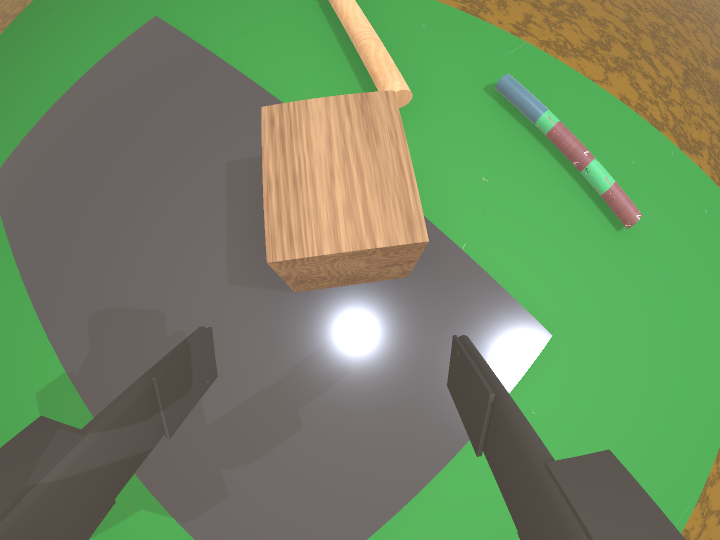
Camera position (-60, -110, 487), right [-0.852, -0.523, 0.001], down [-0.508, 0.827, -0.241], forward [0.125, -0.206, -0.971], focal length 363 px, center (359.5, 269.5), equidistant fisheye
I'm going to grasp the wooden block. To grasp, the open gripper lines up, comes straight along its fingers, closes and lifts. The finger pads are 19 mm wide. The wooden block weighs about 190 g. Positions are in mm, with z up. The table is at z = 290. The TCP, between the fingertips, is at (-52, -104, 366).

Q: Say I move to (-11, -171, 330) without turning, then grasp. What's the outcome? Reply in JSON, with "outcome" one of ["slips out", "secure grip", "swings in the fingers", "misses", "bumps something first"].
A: {"outcome": "secure grip"}
